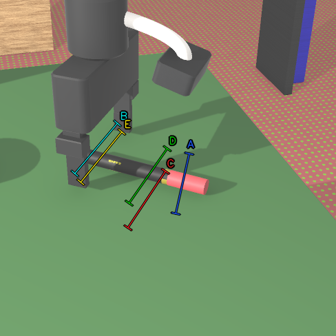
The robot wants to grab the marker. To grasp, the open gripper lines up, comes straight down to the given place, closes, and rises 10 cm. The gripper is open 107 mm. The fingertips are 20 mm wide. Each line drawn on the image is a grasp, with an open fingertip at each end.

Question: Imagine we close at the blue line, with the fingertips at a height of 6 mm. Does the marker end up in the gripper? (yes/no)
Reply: yes
